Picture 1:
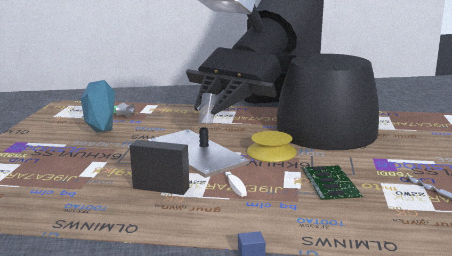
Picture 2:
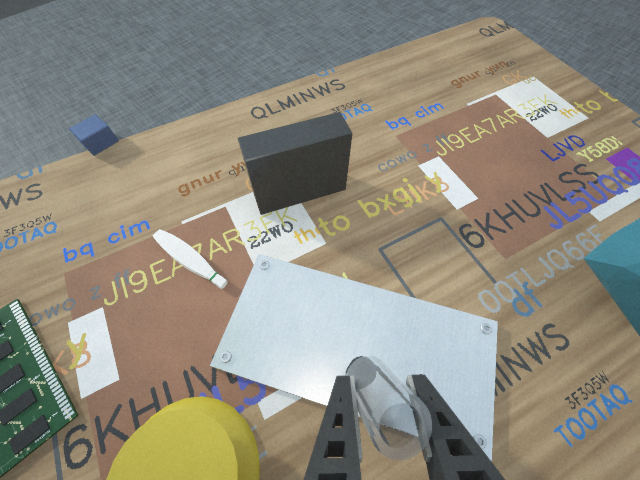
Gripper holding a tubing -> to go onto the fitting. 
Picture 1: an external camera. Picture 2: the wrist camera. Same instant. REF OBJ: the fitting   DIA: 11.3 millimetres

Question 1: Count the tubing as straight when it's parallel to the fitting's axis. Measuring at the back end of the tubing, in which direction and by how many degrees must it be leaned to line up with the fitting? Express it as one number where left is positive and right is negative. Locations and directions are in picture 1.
+11°

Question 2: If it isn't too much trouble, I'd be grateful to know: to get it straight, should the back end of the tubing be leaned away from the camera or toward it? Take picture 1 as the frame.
Toward

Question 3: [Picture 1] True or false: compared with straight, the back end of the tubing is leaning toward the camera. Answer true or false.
false

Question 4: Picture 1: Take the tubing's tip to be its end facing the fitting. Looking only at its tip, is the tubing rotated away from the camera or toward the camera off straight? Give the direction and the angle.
Toward the camera, 22°

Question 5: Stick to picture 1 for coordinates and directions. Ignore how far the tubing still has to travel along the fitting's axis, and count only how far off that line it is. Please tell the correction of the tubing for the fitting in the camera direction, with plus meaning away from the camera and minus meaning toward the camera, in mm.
-4 mm

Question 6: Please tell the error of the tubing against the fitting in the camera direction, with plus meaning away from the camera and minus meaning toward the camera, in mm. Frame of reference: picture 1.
+4 mm

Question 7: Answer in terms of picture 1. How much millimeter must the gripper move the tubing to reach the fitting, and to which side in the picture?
2 mm to the left

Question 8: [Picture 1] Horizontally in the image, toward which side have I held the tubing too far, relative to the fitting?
The right.
